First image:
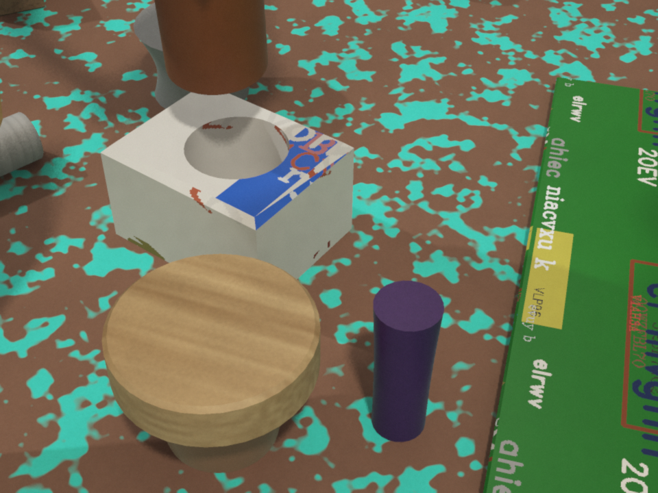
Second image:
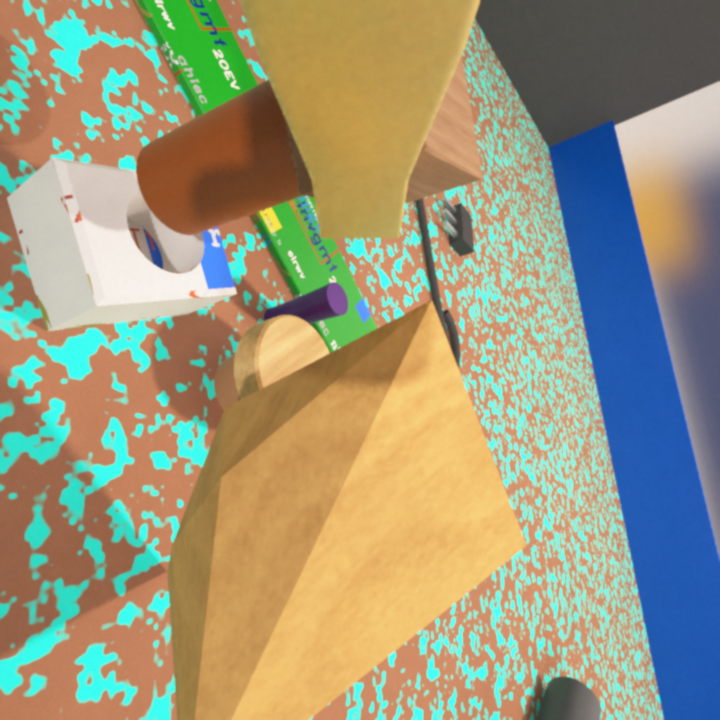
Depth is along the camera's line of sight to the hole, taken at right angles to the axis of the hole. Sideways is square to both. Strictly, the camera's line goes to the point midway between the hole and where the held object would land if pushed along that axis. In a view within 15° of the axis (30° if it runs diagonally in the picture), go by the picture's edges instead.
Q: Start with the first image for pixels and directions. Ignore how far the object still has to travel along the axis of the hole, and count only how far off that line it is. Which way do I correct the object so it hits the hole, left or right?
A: right

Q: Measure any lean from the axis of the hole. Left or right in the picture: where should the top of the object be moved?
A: Right

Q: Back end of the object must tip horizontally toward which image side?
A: Right

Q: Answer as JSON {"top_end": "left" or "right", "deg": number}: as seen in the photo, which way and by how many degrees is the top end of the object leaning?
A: {"top_end": "left", "deg": 2}

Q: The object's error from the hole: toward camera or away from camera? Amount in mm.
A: Away from camera, 9.3 mm.

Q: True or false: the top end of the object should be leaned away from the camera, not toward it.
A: True

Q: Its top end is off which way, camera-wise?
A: Toward the camera.
